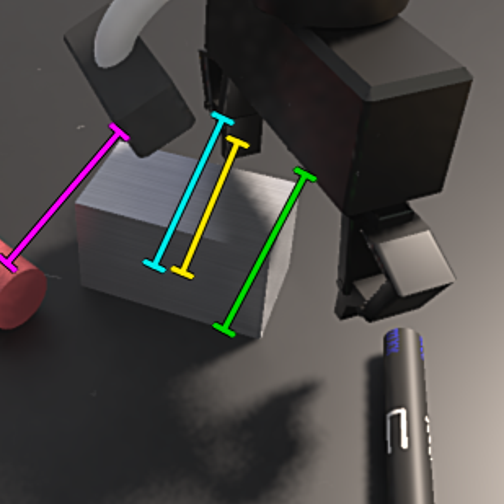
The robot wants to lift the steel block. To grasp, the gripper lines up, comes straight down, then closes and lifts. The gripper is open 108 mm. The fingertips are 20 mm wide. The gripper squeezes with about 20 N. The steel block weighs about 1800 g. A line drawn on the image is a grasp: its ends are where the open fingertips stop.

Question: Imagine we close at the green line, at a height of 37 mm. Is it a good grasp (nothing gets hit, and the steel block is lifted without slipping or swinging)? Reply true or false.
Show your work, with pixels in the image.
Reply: Open fingertips: [224, 329] and [305, 174]
Way in: clear.
The fingers overlap it by 14 mm from their tips.
Width at the pads: 49 mm
Once gripped, the pads press on it head-on.
Weight: about 1800 g
Center of mass: [187, 236], 39 mm horizontally from the middle of where it's gripped
That's more twist than the pads can resist.
Answer: false
